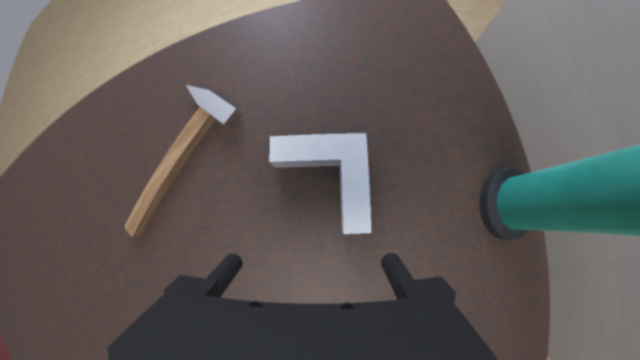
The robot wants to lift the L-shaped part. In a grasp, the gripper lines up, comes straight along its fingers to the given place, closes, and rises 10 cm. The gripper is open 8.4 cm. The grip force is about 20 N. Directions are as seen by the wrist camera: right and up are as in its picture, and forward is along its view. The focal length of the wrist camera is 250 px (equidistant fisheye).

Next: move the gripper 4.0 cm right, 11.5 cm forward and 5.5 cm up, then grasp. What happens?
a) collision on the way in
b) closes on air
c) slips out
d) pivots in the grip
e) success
e
